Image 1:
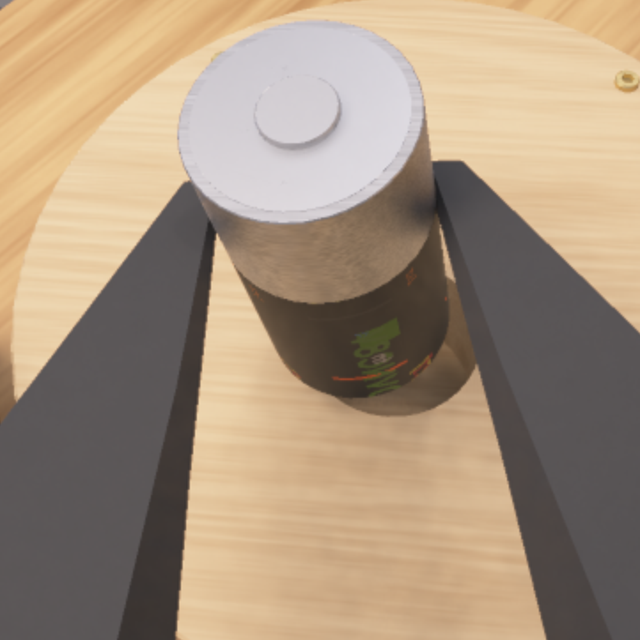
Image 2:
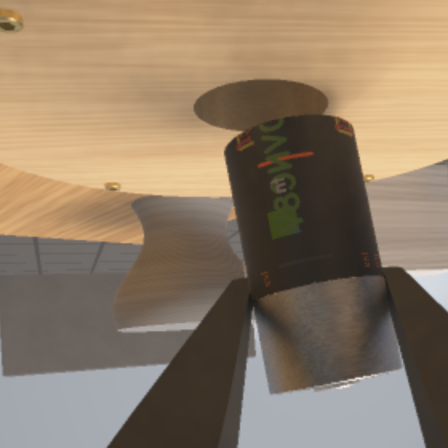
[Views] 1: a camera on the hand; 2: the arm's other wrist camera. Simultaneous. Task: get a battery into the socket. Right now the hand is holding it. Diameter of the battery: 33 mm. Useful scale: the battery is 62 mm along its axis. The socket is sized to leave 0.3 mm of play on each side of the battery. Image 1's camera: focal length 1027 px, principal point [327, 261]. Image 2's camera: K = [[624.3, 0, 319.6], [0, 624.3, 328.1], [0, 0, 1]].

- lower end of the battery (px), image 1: [359, 314]
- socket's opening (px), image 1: [392, 334]
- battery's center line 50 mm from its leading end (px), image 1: [312, 161]
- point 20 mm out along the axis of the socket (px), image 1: [393, 282]
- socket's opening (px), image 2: [261, 108]
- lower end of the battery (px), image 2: [288, 142]
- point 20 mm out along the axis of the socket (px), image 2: [267, 187]
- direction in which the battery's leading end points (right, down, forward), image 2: [-0.19, -0.98, 0.06]
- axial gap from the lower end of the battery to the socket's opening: 9.2 mm
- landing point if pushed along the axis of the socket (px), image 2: [286, 106]
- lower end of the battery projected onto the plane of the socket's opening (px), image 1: [359, 336]
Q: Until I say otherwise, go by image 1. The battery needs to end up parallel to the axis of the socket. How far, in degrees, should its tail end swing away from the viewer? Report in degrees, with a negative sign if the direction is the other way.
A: +3
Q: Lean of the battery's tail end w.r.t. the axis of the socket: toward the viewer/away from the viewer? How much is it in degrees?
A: toward, 3°
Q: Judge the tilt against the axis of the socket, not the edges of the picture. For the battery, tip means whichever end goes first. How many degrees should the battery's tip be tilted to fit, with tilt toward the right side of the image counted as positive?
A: -7°
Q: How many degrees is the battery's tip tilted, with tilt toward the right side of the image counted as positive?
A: 7°
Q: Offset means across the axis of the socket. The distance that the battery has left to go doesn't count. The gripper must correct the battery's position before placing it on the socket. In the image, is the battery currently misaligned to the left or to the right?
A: To the left
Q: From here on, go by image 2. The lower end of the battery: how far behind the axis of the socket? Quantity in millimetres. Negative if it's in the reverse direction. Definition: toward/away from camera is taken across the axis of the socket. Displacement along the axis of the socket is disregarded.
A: -0.3
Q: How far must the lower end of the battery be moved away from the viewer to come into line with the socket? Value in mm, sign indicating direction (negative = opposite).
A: +0.3
